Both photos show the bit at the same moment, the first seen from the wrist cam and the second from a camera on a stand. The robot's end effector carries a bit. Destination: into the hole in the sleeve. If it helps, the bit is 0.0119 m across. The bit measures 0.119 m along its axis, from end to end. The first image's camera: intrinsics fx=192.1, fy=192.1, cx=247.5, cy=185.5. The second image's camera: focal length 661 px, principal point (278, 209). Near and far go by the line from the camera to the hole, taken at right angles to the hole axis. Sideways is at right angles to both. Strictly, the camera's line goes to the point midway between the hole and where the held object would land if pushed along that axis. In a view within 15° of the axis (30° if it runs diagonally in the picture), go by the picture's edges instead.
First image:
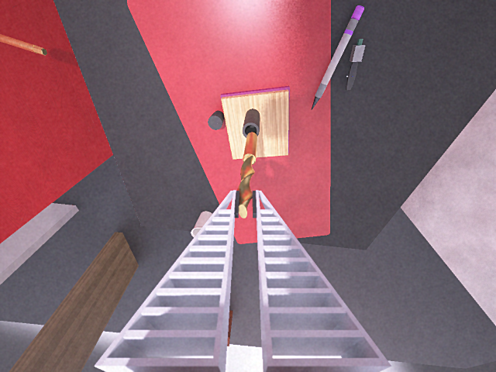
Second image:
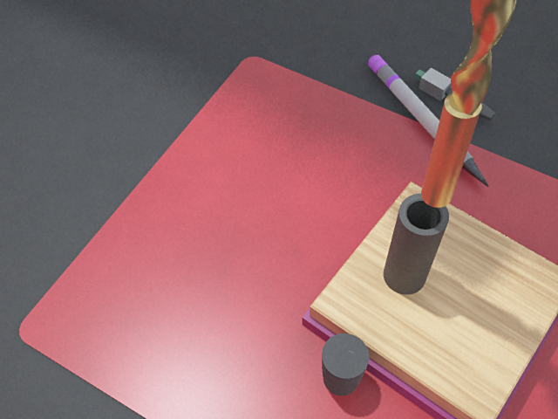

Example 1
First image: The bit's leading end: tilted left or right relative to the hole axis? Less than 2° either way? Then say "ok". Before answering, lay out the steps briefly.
Leading end at (252, 136)
50 mm back along its center line: (249, 158)
If it were straight, that would be at (249, 159)
The difference has a component of 0.4 px left
At about 1.1 px/mm, that's 0.4 / 1.1 = 0.4 mm
Its tail end leans asin(0.4 / 50) = 0° that way
Answer: ok
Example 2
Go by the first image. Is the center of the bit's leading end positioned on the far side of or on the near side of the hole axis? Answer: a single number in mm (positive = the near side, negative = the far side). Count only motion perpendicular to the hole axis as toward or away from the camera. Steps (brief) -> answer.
The first image: leading end at (252, 136), hole at (250, 131)
The second image: leading end at (436, 196), hole at (424, 214)
Let g be the gap along the axis, d the offset away from the first image's camera, and s the offset to the right in the first image
s ≈ 2.3 mm
In the first image it looks 5.8 mm out along the axis: 0.38 g + 0.93 d - 0.01 s = 5.8
In the second image it looks 7.9 mm out along the axis: 0.56 g - 0.4 d + 0.72 s = 7.9
Solving: g = 12.1 mm, d = 1.3 mm
Answer: -1.3
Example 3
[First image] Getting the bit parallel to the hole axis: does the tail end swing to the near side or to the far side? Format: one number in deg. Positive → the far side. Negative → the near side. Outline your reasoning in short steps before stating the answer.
If it were straight, the bit would be seen about 24° from end-on
It's seen about 23° from end-on
Its tail end leans 24 - 23 = 1° to the near side, so its leading end points to the far side
Answer: 1
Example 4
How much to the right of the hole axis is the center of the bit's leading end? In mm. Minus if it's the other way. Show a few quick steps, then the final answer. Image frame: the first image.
Leading end at (252, 136), hole at (250, 131)
Gap along the axis ≈ 12.1 mm
Pushed straight in, it lands at (252, 132)
Its miss has a component of 1.9 px right
Scale that way ≈ 0.86 px/mm
Offset = 1.9 / 0.86 = 2.2 mm
Answer: 2.2
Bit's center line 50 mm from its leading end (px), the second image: (461, 109)
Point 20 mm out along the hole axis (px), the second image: (433, 185)
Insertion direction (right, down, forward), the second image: [0.01, 0.54, 0.84]
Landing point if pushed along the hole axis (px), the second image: (430, 213)
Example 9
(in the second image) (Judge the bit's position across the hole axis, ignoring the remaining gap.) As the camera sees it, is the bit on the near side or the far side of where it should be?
the far side
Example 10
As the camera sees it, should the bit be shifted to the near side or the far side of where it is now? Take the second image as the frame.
the near side
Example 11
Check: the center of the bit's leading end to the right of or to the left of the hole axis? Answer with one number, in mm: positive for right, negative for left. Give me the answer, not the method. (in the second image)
2.3
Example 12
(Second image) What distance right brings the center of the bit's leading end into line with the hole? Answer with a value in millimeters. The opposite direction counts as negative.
-2.3
